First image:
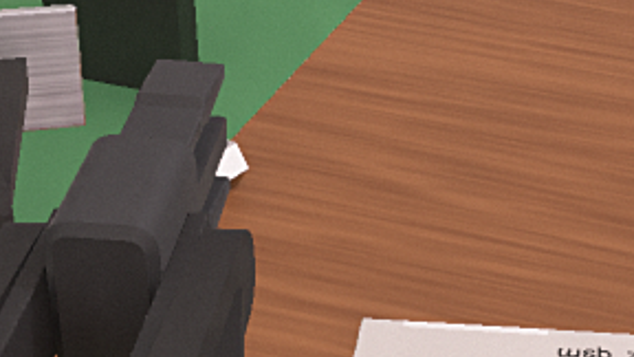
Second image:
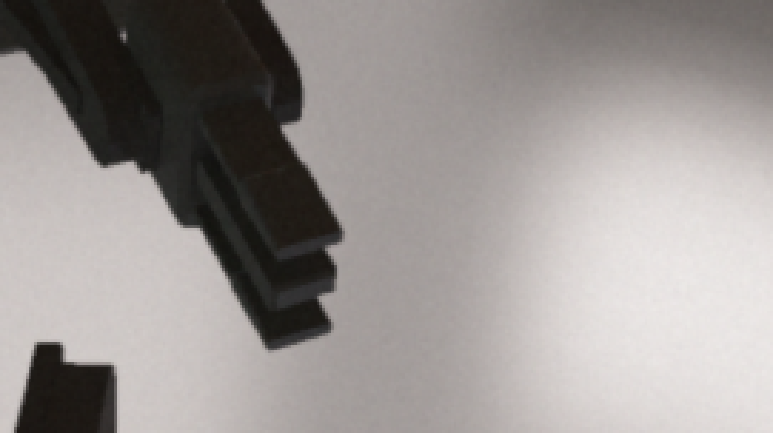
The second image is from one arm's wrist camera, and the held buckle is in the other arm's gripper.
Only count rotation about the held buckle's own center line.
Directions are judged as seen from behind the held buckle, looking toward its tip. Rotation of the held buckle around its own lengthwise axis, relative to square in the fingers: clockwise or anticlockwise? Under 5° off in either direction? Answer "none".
none
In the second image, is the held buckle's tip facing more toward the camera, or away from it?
Toward
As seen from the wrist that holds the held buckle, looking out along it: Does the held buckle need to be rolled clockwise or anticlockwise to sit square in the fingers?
Anticlockwise
